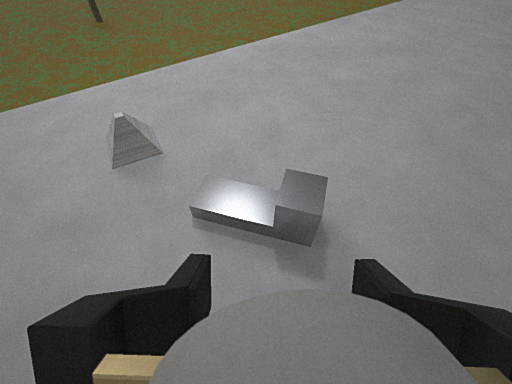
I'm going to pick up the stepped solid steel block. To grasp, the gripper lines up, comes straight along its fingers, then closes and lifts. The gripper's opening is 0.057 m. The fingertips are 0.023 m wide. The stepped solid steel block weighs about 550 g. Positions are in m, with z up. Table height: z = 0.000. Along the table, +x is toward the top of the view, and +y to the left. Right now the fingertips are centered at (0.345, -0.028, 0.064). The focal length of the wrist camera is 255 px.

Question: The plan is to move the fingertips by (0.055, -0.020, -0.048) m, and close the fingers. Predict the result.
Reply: It's held firmly, and lifts cleanly.
